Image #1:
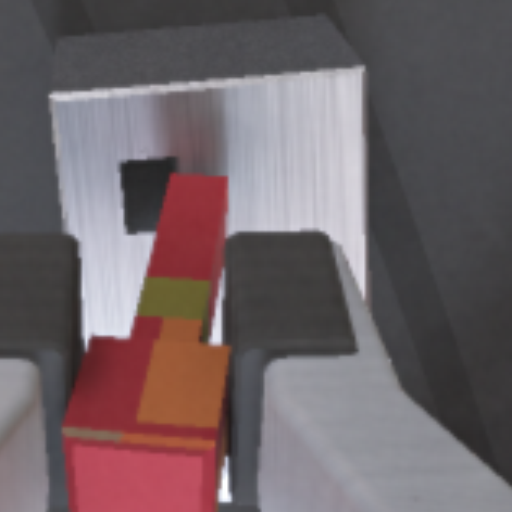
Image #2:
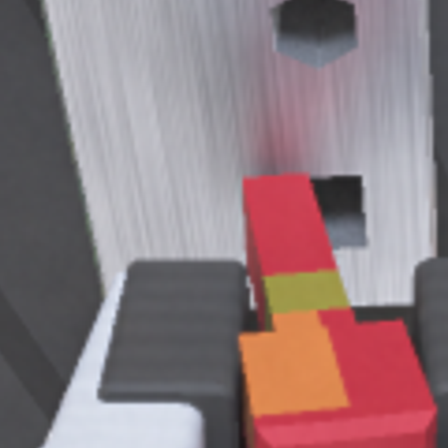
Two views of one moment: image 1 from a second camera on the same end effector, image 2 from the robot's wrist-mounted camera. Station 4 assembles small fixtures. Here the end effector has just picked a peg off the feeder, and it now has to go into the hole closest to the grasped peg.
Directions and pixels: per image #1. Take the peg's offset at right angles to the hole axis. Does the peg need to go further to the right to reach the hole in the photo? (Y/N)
N

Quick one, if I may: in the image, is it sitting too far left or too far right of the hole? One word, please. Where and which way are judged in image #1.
right

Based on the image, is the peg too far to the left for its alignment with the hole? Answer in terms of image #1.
No

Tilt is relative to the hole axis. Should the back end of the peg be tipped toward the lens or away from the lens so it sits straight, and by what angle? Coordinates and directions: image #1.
Toward the lens, 9°

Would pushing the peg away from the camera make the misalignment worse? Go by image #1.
Yes

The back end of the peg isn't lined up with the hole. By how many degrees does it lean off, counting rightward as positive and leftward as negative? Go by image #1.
-12°
